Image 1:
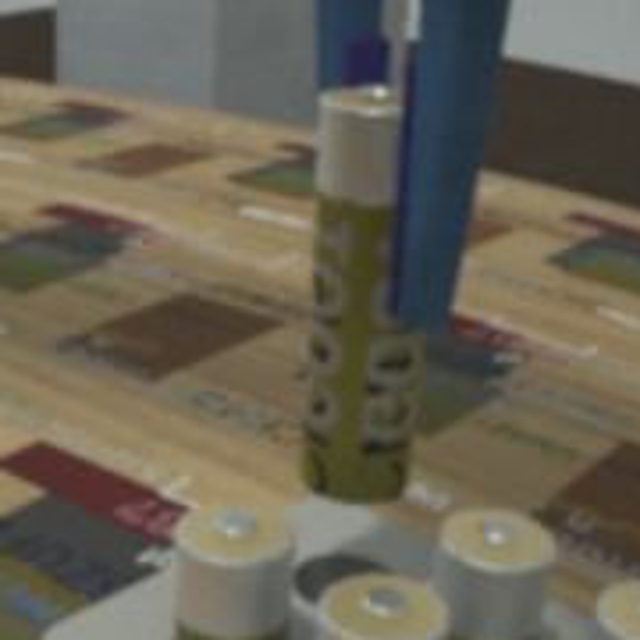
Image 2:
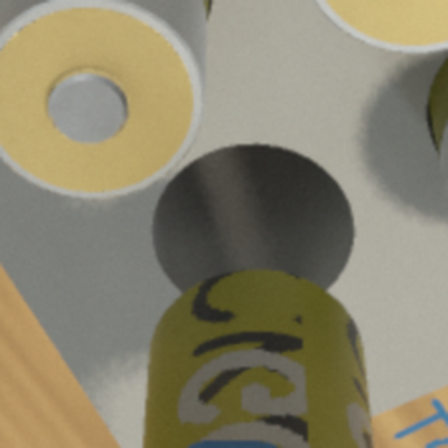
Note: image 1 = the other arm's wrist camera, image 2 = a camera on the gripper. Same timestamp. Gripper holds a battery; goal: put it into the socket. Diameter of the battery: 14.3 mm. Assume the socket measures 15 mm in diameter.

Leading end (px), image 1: (354, 480)
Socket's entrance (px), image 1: (345, 582)
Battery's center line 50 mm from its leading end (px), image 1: (382, 98)
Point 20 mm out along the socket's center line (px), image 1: (357, 451)
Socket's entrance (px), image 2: (253, 232)
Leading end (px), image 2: (256, 357)
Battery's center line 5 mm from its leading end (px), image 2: (257, 403)
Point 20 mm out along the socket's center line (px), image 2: (255, 396)
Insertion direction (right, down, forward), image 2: [0.01, -0.37, 0.93]
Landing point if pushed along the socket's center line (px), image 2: (254, 232)
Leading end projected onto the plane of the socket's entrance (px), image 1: (344, 582)
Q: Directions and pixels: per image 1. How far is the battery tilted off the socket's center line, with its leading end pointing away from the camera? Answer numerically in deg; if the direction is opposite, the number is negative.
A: 0
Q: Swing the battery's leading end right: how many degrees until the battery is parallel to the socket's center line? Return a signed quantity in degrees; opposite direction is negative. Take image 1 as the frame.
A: 0
